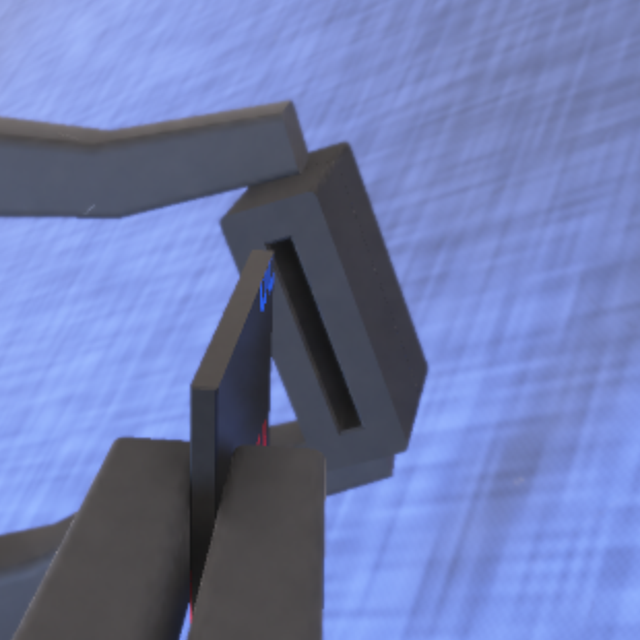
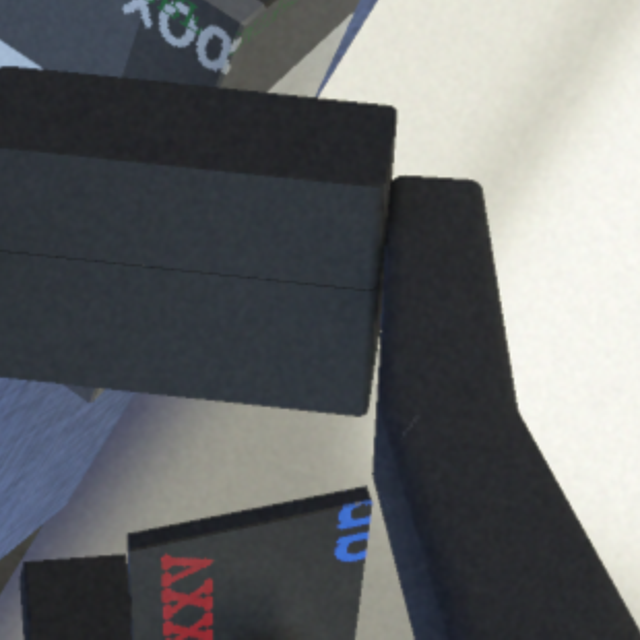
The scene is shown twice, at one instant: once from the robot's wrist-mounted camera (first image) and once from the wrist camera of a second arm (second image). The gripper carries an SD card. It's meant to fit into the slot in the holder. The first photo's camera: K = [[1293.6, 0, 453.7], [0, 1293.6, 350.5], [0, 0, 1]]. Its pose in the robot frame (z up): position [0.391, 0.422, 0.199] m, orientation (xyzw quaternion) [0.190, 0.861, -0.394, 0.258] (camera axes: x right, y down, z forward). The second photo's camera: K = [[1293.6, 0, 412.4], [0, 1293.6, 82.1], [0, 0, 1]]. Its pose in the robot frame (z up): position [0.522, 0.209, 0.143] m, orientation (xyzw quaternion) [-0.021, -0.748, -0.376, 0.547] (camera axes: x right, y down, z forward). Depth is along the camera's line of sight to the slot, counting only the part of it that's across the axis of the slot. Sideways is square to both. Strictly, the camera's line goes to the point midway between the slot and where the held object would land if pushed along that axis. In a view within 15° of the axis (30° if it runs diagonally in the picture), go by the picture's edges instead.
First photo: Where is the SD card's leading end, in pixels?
(260, 363)
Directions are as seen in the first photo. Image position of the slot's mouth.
(316, 338)
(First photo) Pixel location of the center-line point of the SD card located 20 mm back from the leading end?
(228, 456)
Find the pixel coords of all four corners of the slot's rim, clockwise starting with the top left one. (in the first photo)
(268, 245), (290, 238), (362, 427), (340, 432)
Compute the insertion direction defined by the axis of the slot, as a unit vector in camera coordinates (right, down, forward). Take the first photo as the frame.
[0.09, -0.38, 0.92]
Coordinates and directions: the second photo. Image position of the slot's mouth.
(186, 348)
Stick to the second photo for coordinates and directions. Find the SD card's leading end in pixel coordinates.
(252, 516)
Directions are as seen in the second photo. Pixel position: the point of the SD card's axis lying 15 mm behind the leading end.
(248, 605)
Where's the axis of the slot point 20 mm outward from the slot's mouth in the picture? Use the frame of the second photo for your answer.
(189, 503)
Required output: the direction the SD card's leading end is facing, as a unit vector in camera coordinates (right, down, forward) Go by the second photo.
[0.10, -0.81, -0.58]
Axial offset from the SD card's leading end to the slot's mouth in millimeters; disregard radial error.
21 mm
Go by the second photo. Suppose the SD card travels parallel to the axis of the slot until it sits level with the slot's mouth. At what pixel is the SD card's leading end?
(254, 352)
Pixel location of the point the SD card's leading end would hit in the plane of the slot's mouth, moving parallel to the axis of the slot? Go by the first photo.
(302, 290)
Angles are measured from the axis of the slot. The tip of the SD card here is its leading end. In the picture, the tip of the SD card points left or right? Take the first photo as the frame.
left
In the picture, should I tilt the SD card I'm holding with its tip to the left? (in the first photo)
No
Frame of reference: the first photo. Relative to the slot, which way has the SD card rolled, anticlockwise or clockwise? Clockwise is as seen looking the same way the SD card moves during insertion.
clockwise
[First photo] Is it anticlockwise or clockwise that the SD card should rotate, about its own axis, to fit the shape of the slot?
anticlockwise
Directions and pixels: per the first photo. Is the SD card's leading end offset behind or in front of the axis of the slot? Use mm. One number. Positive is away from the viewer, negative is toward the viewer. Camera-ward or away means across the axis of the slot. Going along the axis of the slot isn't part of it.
-5
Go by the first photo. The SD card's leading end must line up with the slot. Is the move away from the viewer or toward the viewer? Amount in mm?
5 mm away
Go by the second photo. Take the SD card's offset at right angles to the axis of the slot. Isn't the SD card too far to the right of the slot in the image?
Yes
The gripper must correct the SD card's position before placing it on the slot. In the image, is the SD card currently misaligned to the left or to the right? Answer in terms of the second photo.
To the right
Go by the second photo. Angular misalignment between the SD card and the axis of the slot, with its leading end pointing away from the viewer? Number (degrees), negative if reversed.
-5
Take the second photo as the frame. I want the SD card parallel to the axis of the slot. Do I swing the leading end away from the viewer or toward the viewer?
away
